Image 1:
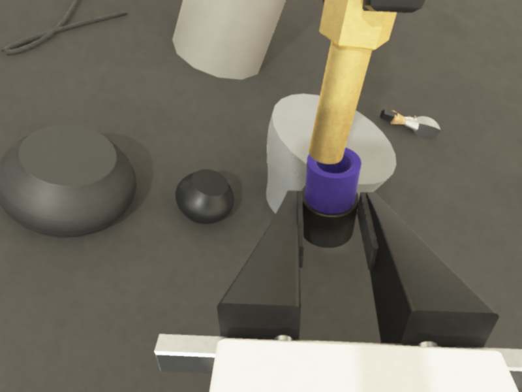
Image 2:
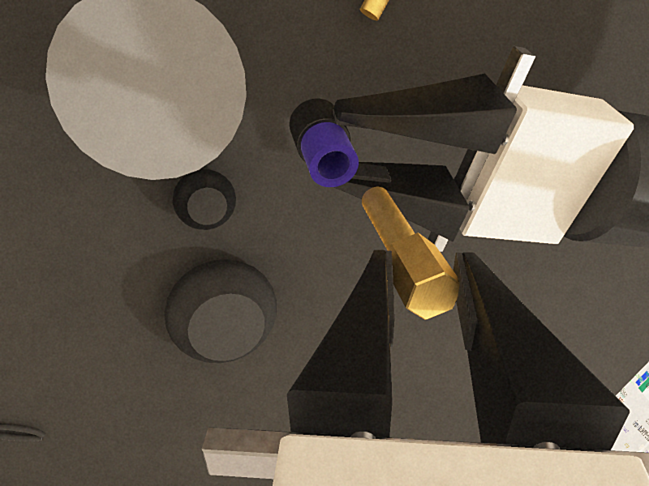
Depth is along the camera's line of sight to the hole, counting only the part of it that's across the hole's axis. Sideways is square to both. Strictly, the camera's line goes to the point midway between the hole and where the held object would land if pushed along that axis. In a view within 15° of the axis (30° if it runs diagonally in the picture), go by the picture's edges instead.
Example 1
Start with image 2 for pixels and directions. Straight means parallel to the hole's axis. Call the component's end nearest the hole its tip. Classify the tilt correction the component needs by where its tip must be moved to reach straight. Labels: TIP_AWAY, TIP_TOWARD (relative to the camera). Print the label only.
TIP_TOWARD

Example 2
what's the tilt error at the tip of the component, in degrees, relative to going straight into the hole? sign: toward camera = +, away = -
-7°

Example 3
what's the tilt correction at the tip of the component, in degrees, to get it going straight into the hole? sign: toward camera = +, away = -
+7°

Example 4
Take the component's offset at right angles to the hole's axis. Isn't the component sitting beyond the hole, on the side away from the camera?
Yes

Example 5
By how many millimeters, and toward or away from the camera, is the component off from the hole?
12.2 mm away from the camera.

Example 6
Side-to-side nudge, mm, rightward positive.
-8.6 mm

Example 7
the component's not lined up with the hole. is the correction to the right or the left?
to the left

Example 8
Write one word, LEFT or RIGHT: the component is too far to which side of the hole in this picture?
RIGHT
